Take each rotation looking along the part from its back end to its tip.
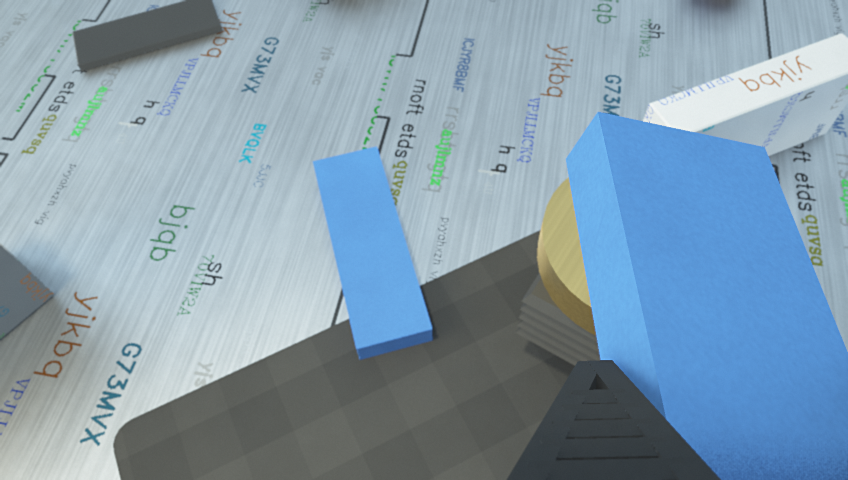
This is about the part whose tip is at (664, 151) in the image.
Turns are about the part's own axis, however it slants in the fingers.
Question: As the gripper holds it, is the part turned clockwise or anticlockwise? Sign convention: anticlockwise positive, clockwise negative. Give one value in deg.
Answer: -18
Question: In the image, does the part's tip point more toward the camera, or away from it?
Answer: away
